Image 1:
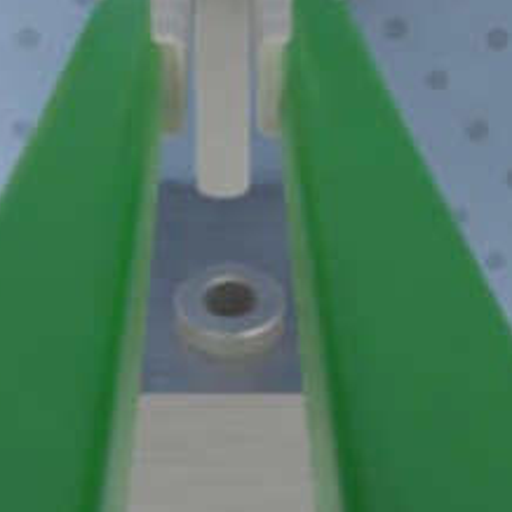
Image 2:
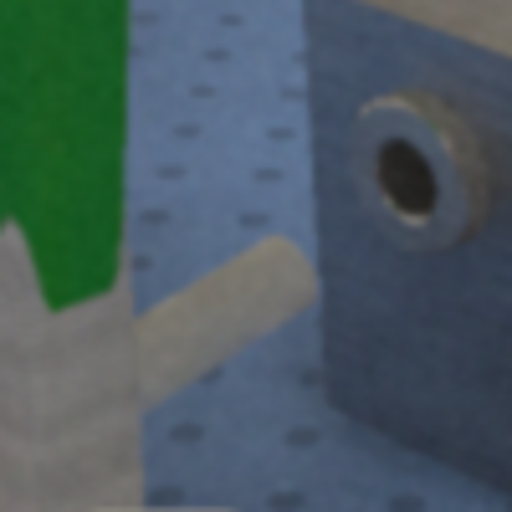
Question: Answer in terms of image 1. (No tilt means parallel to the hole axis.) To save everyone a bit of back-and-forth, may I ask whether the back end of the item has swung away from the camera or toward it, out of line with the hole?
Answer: Away
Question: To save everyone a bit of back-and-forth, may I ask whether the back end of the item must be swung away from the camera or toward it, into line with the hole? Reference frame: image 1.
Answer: Toward
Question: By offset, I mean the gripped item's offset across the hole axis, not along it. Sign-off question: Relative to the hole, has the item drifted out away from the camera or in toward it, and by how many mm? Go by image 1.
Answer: Out away from the camera, 2.9 mm
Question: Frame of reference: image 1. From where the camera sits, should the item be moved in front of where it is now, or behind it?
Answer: in front
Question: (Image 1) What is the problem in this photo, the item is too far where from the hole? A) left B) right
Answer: A
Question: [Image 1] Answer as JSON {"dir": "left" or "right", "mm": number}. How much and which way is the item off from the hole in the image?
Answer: {"dir": "left", "mm": 1.0}
